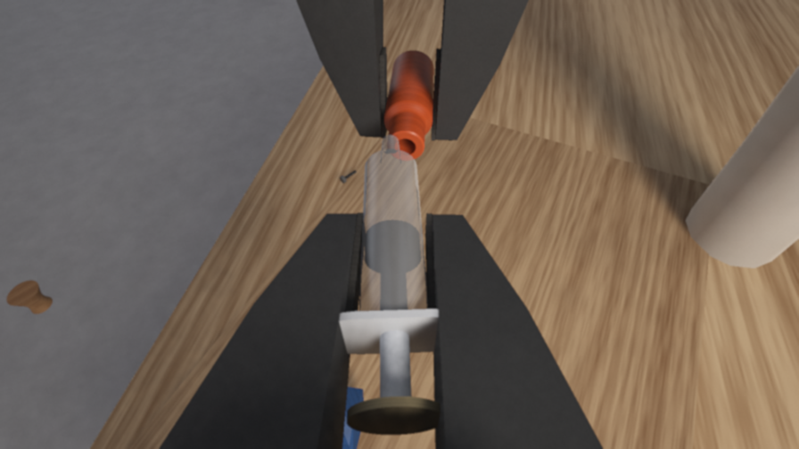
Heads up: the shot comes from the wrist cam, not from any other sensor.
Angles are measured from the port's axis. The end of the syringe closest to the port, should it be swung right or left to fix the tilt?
It should be swung right.
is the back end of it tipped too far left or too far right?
right
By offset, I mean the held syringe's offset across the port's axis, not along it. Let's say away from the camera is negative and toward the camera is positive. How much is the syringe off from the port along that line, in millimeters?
+2.1 mm
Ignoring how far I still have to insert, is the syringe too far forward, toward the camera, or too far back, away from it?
It's too far forward.
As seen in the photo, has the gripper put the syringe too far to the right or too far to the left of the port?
It has put it too far to the left.
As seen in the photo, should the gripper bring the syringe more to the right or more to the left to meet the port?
It should bring it more to the right.
